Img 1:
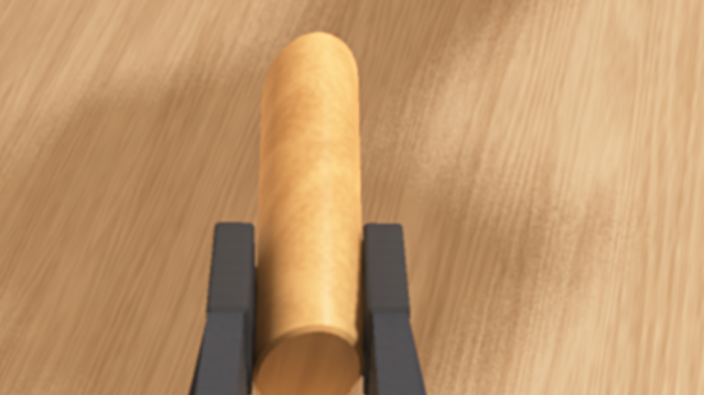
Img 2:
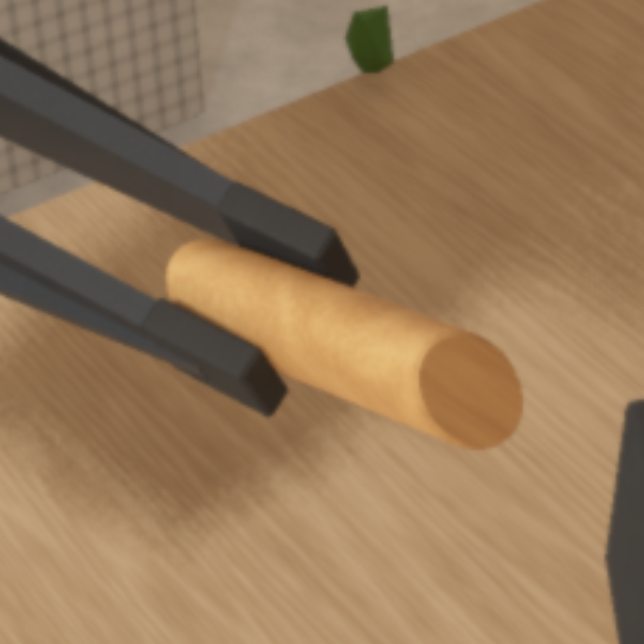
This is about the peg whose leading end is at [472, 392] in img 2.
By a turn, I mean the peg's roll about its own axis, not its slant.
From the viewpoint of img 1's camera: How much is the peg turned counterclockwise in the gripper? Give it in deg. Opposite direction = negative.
-8

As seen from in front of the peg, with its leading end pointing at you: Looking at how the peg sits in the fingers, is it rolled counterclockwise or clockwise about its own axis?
Counterclockwise

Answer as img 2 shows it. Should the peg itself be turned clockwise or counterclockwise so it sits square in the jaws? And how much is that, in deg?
Clockwise, 8 deg
